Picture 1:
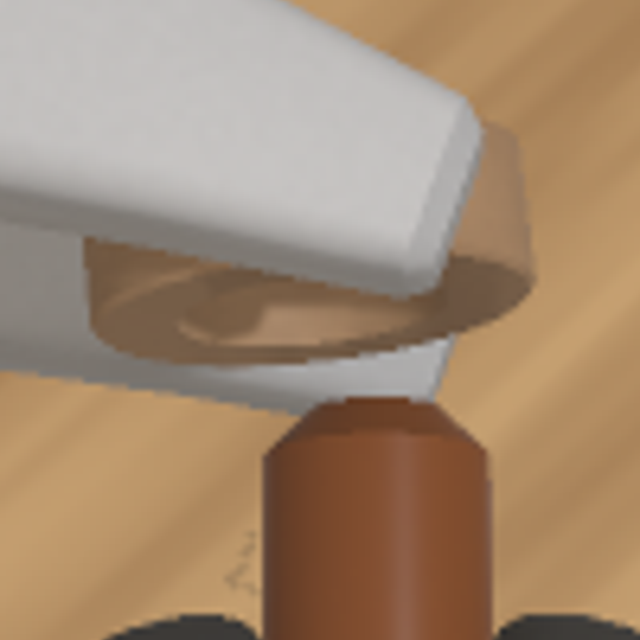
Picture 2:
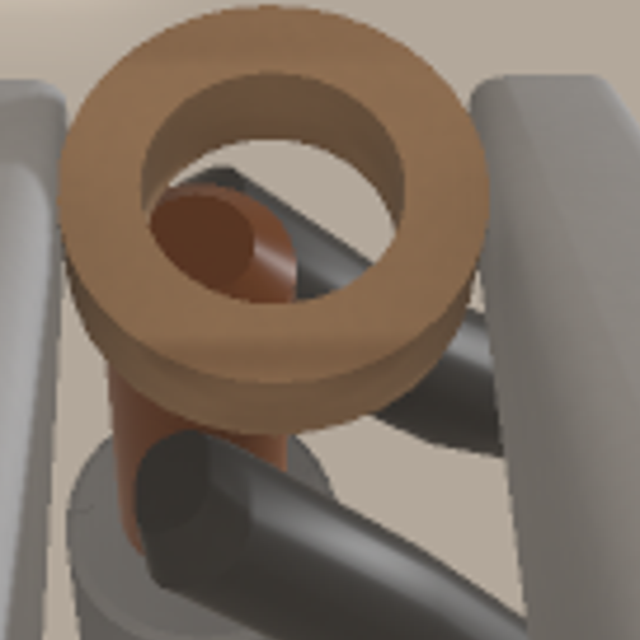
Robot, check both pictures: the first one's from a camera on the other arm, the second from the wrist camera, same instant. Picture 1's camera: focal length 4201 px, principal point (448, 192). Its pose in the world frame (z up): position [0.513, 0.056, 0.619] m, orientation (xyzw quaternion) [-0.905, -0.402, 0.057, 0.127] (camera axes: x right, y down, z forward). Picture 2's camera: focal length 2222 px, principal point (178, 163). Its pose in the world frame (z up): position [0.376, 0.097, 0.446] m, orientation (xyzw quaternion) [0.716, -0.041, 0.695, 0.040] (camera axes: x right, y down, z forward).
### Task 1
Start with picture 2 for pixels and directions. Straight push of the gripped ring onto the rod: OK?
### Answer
Not yet. Tilt the gripped ring's rear end 6° farther from the camera, pivoting on its leading end. Move the gripped ring 3.5 mm left and 2.5 mm farther from the camera. Then slide it straight on.

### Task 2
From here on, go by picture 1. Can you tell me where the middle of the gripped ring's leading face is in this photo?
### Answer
(314, 311)

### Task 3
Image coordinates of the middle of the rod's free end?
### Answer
(376, 411)

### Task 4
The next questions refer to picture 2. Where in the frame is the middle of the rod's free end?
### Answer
(196, 243)

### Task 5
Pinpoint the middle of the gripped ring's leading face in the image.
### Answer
(270, 248)

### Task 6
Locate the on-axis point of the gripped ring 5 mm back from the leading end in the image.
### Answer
(272, 196)

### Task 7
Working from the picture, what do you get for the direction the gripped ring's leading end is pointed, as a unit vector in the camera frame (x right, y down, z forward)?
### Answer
[0.02, 0.49, 0.87]

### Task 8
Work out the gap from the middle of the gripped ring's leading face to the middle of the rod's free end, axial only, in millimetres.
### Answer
3.5

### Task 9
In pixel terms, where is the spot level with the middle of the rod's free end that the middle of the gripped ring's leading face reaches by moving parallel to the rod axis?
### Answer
(269, 288)

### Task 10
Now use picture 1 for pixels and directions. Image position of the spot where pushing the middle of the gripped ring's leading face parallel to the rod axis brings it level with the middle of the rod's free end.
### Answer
(314, 393)

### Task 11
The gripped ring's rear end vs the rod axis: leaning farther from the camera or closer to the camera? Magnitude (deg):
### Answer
0°
